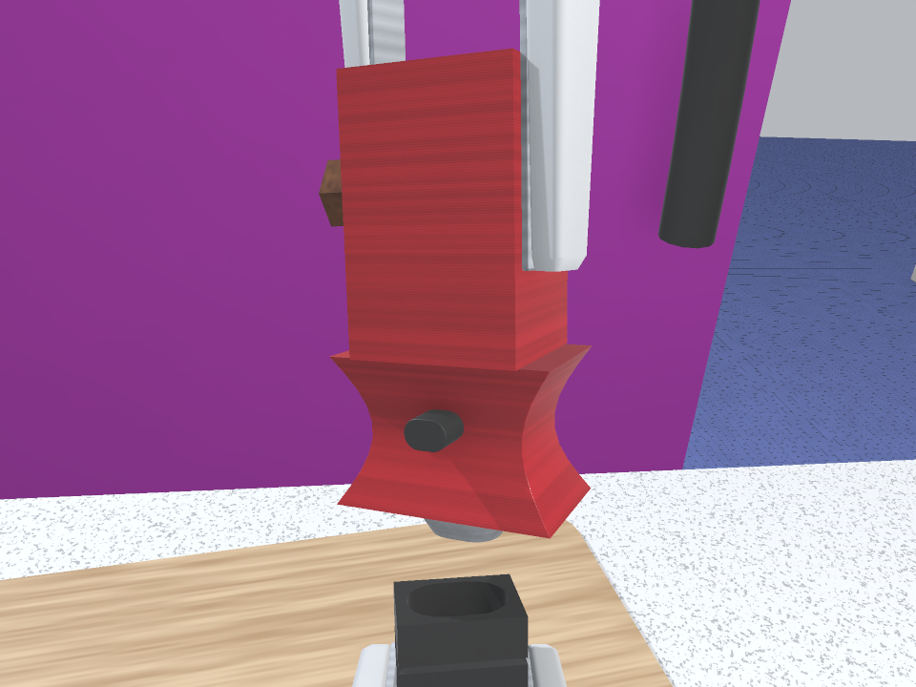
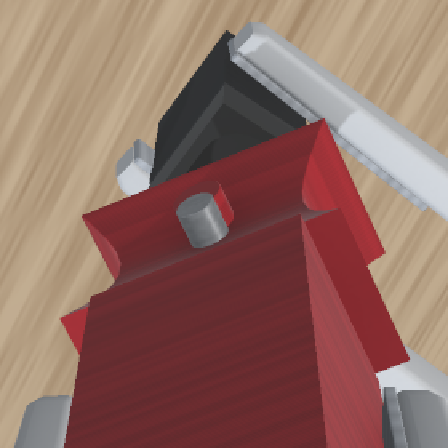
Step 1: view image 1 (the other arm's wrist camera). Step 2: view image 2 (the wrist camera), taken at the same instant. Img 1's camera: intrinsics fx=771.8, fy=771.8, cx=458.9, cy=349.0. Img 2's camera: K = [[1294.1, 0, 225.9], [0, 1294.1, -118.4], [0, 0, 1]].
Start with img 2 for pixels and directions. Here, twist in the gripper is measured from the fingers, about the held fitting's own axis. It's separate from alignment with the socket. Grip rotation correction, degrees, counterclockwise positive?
-22.8°
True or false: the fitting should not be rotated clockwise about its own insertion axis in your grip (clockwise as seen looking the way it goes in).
False
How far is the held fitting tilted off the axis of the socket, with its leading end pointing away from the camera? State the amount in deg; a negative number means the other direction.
-1.4
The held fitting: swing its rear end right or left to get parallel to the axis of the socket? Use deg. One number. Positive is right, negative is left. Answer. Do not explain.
-1.0
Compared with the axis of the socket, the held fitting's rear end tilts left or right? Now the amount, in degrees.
1.0° right
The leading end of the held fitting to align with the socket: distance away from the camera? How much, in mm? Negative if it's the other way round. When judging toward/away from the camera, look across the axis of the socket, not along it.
1
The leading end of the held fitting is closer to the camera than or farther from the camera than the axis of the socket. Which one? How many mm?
1 mm closer
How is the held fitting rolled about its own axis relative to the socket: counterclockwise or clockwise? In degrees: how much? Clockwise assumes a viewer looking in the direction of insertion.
31.6° clockwise
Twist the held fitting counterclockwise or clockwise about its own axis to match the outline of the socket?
counterclockwise
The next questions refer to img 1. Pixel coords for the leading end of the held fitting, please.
[466, 530]
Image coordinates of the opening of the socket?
[457, 598]
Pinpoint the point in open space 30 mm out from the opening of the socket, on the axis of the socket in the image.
[454, 413]
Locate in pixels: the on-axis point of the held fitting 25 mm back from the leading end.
[463, 374]
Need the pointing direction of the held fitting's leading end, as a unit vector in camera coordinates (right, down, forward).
[0.02, 0.98, 0.17]
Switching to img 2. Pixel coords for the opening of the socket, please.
[227, 183]
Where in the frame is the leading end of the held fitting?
[233, 212]
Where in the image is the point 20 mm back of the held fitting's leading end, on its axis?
[235, 296]
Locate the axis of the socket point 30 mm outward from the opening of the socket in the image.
[223, 297]
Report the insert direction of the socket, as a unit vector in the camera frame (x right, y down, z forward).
[0.01, -0.23, 0.97]
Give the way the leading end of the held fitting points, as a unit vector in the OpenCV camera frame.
[0.00, -0.25, 0.97]
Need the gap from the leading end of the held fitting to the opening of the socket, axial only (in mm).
11
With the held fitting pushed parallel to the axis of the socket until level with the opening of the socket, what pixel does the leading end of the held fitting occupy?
[234, 175]
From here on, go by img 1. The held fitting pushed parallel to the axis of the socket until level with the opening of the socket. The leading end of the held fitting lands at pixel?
[467, 597]
